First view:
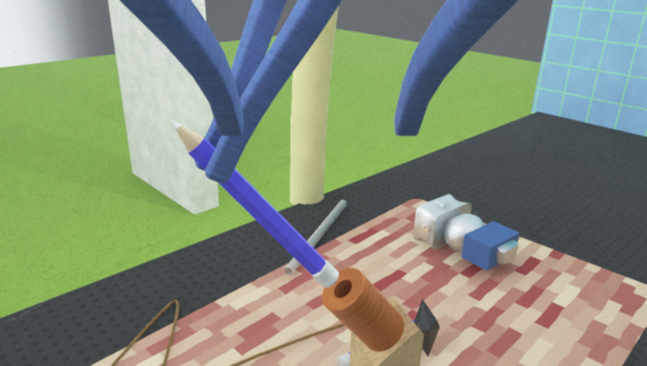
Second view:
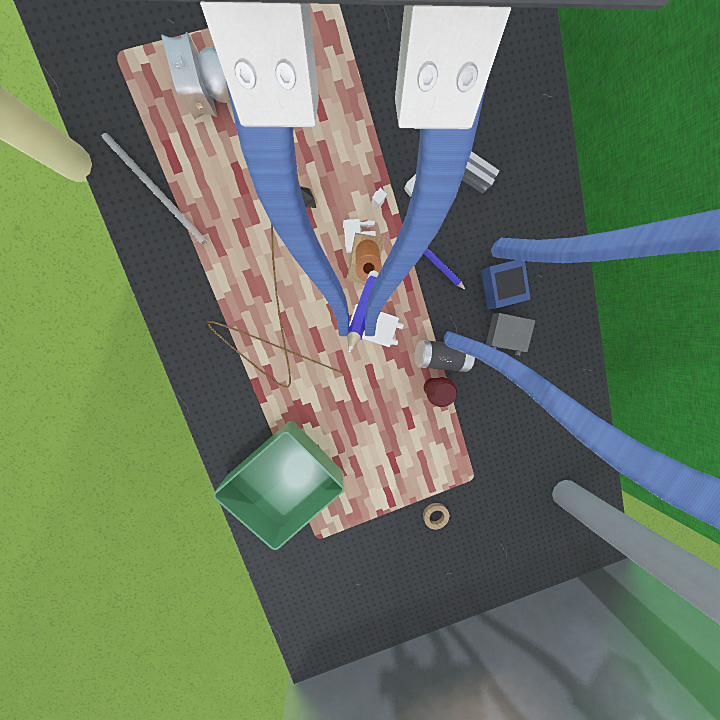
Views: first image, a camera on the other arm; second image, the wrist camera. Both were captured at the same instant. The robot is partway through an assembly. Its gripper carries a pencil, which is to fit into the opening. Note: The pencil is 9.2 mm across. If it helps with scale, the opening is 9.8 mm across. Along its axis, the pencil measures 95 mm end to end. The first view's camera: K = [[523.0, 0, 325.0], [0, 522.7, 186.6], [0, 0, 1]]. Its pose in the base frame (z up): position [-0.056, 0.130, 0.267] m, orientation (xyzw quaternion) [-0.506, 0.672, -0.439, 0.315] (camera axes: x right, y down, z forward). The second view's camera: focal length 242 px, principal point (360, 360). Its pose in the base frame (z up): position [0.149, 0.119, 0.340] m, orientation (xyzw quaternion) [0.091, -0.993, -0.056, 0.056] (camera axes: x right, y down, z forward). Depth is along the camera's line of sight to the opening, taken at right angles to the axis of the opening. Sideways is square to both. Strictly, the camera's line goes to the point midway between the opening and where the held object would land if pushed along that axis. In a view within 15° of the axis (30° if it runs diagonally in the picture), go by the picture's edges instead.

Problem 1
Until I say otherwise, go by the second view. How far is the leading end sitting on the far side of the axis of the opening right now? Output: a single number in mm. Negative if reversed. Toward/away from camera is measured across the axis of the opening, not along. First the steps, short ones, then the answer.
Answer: The second view: leading end at (374, 275), opening at (368, 268)
The first view: leading end at (331, 280), opening at (342, 288)
Let g be the gap along the axis, d the offset away from the second view's camera, and s the offset to the right in the second view
s ≈ 3.9 mm
In the second view it looks 5.8 mm out along the axis: 0.4 g + 0.92 d - 0.02 s = 5.8
In the first view it looks 5.5 mm out along the axis: 0.75 g - 0.11 d - 0.65 s = 5.5
Solving: g = 11.0 mm, d = 1.6 mm
So: 1.6
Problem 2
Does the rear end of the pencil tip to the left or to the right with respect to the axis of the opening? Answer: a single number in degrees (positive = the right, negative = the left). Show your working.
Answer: Leading end at (374, 275)
50 mm back along its center line: (363, 307)
If it were straight, that would be at (377, 308)
The difference has a component of 14.0 px to the left
At about 1.47 px/mm, that's 14.0 / 1.47 = 9.5 mm
Its rear end leans asin(9.5 / 50) = 11° that way, so its leading end points to the right
So: -11
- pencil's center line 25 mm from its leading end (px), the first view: (294, 243)
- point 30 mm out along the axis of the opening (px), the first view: (304, 250)
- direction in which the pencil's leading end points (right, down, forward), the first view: [0.63, 0.69, 0.36]
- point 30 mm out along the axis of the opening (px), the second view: (370, 285)
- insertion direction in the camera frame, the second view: [-0.01, -0.69, 0.72]
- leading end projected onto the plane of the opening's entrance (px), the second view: (373, 269)
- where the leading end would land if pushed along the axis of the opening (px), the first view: (345, 294)
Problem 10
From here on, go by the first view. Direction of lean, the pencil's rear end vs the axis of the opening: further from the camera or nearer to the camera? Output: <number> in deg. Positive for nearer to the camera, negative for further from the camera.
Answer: -11
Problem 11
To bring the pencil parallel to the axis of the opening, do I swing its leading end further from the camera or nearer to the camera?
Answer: further
